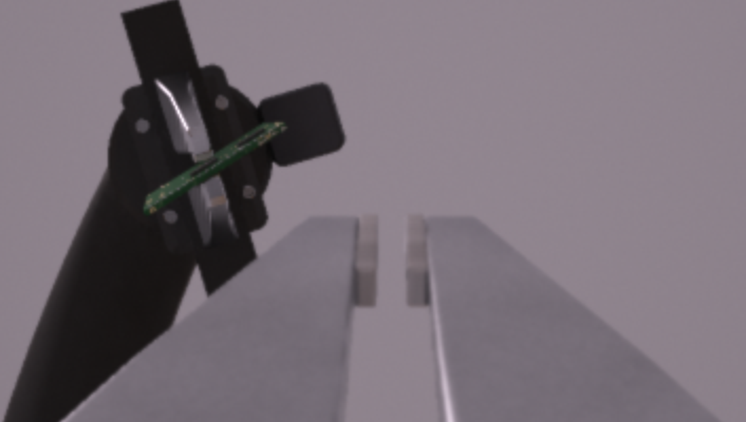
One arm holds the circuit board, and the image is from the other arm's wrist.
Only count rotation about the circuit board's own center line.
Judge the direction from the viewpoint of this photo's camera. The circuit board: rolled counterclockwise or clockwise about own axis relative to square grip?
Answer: counterclockwise
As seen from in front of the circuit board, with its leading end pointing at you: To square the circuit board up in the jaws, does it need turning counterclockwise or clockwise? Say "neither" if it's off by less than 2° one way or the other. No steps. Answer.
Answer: clockwise
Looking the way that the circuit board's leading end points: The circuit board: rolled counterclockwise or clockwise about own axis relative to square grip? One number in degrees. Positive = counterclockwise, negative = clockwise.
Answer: -15
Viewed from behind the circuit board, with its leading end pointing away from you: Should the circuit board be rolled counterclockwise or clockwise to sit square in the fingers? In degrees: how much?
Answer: 15° counterclockwise
